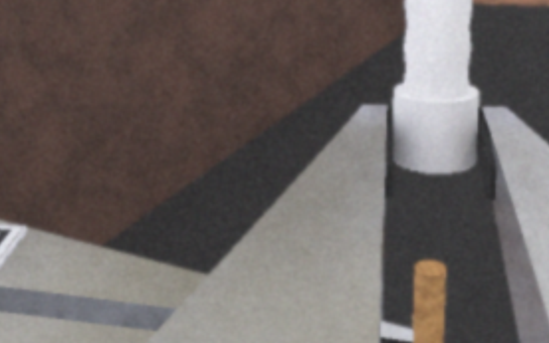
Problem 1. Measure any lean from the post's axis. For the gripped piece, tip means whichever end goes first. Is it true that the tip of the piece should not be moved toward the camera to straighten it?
Yes

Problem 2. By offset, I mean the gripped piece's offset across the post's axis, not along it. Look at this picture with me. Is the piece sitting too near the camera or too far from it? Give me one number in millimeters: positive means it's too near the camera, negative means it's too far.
+7 mm
